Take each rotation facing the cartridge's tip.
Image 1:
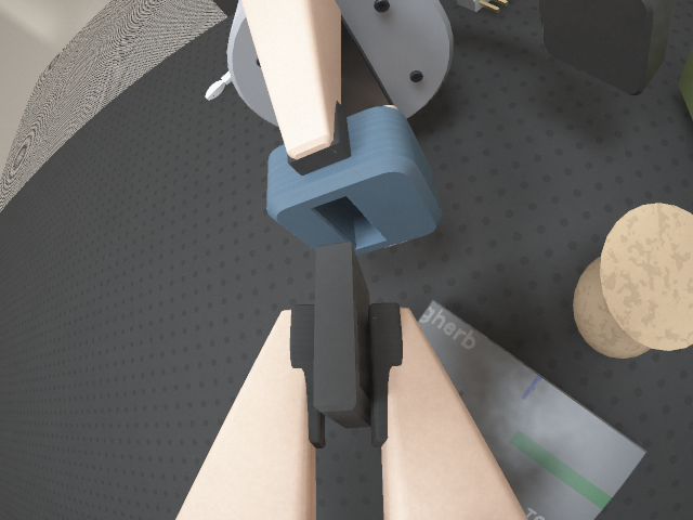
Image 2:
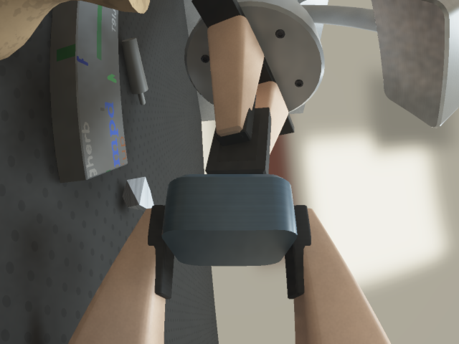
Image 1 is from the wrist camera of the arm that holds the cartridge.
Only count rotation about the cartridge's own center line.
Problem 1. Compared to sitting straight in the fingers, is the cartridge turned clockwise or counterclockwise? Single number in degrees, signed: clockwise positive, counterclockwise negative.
11.7
